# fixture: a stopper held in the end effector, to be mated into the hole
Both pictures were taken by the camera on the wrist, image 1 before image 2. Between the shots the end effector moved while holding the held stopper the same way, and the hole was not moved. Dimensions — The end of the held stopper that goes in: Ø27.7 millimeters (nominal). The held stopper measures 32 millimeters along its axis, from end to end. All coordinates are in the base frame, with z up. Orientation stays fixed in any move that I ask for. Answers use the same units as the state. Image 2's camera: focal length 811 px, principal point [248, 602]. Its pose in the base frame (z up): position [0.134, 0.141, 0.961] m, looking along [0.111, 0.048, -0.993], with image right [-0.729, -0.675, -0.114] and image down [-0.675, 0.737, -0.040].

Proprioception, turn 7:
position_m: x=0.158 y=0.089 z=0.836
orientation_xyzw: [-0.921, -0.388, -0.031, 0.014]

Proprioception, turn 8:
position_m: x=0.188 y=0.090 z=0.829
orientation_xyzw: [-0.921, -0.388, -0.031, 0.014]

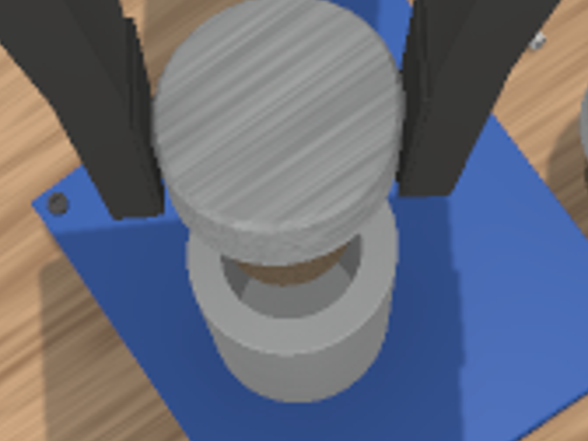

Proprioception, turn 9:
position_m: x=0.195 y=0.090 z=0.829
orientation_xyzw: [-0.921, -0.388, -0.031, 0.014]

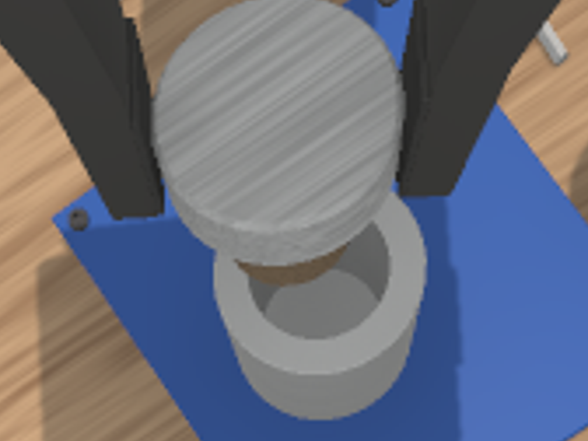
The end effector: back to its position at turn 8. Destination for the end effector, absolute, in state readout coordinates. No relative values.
x=0.188 y=0.090 z=0.829
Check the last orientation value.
[-0.921, -0.388, -0.031, 0.014]
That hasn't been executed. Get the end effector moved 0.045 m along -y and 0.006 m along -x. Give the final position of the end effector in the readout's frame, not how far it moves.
x=0.189 y=0.045 z=0.829
